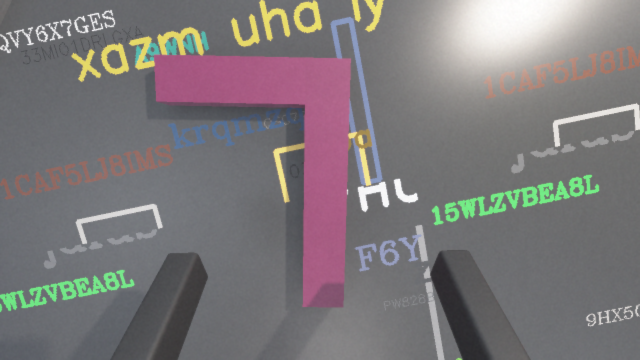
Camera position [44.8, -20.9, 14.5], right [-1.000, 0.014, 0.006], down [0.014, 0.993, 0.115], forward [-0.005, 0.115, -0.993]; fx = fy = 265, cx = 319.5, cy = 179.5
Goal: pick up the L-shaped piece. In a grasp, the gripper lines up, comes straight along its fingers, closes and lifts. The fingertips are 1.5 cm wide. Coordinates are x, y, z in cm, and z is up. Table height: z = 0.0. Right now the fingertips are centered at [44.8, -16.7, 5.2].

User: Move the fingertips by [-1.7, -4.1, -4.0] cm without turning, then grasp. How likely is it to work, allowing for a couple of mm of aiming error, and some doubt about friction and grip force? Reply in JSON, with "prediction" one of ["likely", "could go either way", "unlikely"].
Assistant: {"prediction": "could go either way"}

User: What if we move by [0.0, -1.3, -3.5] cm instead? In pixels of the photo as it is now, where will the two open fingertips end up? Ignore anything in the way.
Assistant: [232, 209] and [403, 207]

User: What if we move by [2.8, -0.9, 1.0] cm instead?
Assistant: [102, 253] and [360, 250]
